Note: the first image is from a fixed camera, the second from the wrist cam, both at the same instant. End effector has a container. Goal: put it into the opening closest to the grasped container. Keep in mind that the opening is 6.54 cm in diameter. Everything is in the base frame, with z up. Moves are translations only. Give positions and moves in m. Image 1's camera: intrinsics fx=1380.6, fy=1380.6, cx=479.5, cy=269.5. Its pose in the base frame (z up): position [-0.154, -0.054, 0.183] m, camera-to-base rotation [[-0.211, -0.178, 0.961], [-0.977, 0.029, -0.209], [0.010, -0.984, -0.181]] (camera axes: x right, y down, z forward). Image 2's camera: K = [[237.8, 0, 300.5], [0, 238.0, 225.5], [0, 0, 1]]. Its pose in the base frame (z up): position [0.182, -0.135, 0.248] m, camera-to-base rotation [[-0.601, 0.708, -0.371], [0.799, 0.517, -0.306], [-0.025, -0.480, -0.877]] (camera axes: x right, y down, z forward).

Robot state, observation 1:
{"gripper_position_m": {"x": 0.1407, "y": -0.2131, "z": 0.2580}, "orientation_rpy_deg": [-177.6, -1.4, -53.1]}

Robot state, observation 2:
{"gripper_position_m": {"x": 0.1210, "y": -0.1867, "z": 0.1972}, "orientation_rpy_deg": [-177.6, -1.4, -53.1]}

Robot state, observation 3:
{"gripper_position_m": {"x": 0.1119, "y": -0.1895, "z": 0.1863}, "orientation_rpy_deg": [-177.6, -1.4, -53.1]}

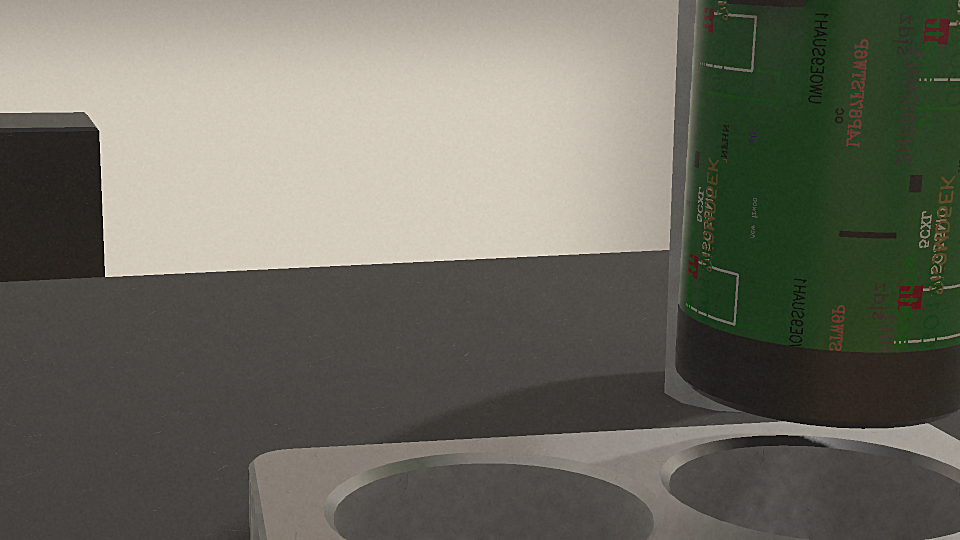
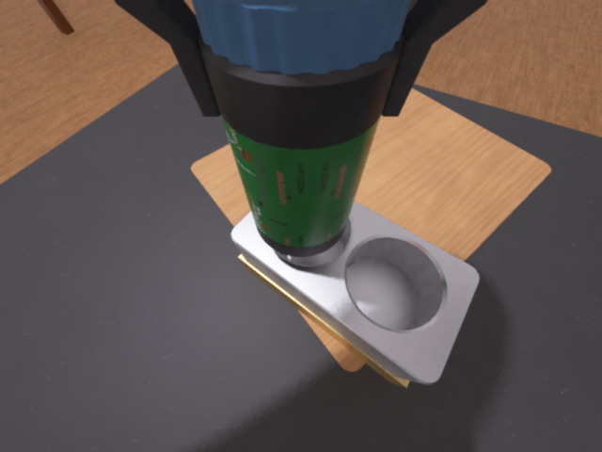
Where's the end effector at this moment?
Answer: {"x": 0.1119, "y": -0.1895, "z": 0.1863}
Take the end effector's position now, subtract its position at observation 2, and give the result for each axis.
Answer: {"x": -0.0091, "y": -0.0028, "z": -0.0109}
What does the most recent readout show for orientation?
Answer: [-177.6, -1.4, -53.1]
